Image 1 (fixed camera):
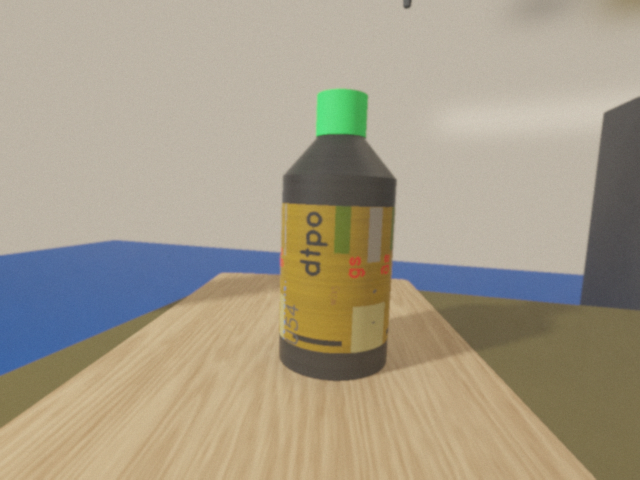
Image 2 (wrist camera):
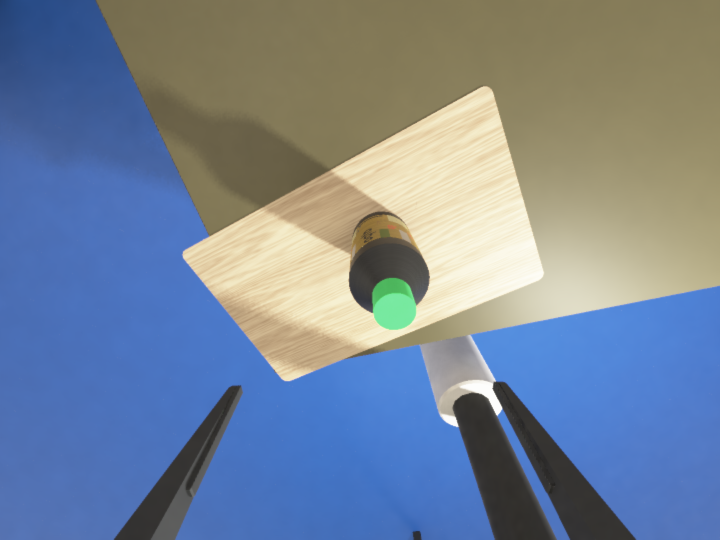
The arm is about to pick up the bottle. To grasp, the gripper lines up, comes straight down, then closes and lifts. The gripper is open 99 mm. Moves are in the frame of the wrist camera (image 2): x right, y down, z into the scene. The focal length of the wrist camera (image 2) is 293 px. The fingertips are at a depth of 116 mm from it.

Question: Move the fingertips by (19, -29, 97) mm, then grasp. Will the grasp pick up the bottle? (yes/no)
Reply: yes
